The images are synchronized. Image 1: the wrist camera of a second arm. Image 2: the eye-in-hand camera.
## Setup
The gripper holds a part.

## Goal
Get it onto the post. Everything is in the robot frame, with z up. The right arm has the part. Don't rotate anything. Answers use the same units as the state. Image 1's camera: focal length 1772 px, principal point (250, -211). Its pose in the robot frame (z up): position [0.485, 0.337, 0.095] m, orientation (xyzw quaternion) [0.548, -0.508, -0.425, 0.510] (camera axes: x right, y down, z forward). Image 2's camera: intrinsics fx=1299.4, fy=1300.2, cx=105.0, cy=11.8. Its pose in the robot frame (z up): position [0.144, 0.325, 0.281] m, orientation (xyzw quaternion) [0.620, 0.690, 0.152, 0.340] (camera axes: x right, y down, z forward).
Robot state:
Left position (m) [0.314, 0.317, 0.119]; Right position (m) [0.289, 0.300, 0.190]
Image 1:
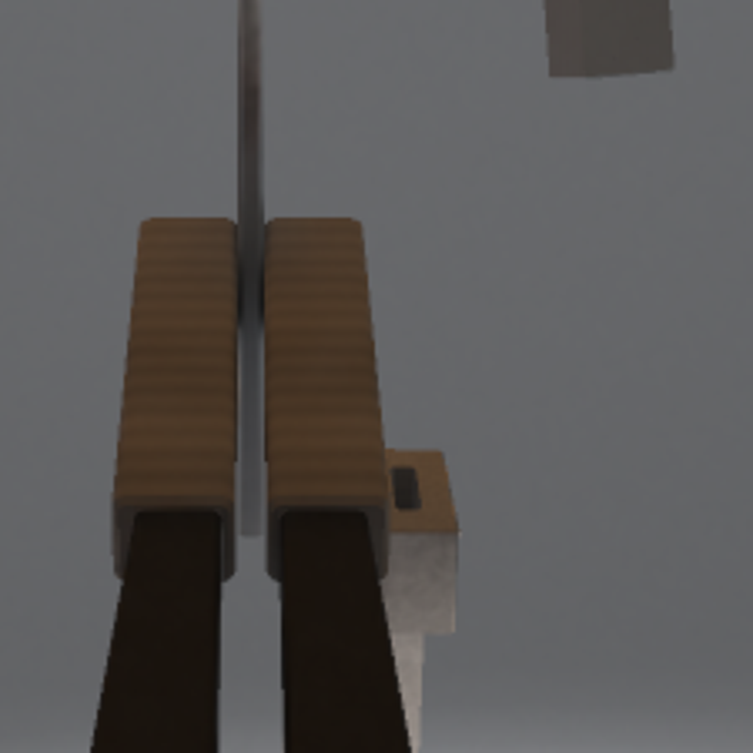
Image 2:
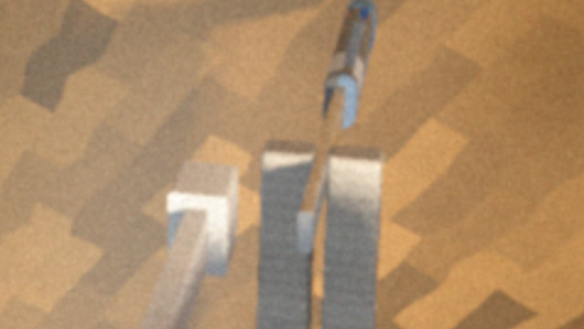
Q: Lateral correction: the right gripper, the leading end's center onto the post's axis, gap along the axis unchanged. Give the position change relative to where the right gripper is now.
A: [0.002, 0.016, 0.001]
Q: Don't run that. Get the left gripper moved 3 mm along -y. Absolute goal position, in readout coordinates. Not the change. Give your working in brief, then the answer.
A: Now at [0.314, 0.317, 0.119]
Move by [0.000, -0.003, 0.000]
x: 0.314 + 0.000 = 0.314
y: 0.317 - 0.003 = 0.314
z: 0.119 + 0.000 = 0.119
Answer: [0.314, 0.314, 0.119]
